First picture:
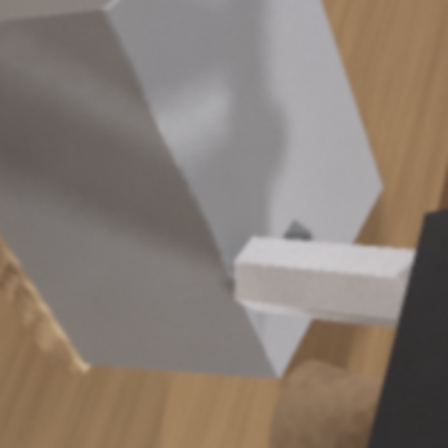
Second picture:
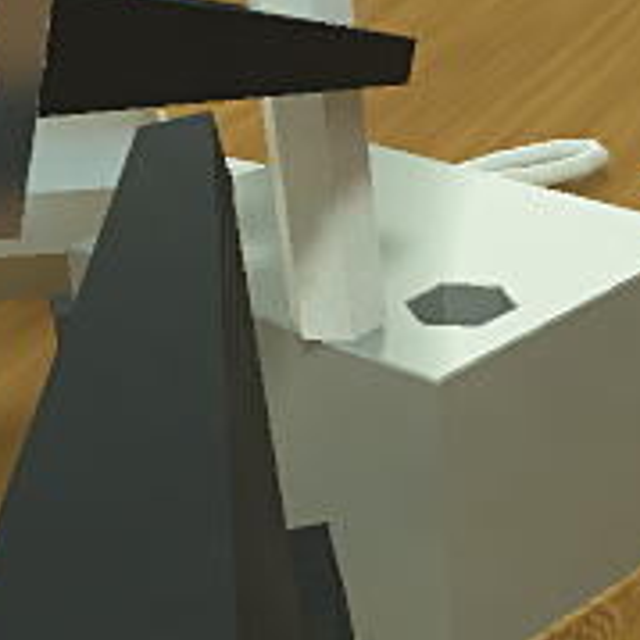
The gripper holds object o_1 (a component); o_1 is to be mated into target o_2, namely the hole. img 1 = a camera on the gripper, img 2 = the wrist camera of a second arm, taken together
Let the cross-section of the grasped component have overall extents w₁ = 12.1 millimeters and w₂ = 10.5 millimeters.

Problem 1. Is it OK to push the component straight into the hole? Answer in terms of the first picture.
No. Tilt the component's tail end 4 degrees up in the image and 2 degrees away from the camera, pivoting on its leading end. Shift the component 2.7 mm up in the image and 15.0 mm away from the camera. Then push it straight in.
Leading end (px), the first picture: (254, 274)
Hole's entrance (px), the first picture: (298, 258)
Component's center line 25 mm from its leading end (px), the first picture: (394, 288)
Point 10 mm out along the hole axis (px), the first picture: (349, 259)
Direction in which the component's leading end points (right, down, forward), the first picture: [-0.89, -0.07, 0.45]
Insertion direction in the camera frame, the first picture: [-0.91, -0.01, 0.41]
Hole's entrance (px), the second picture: (460, 304)
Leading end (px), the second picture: (338, 319)
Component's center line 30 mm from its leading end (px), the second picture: (310, 91)
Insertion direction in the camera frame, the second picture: [0.11, 0.90, 0.41]
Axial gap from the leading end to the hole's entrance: 0.6 mm
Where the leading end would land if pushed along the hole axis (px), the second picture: (339, 323)
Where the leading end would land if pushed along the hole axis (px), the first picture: (251, 274)
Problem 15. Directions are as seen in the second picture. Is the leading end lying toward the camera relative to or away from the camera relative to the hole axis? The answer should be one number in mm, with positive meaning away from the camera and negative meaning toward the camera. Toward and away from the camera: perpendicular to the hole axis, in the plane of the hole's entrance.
-3.6
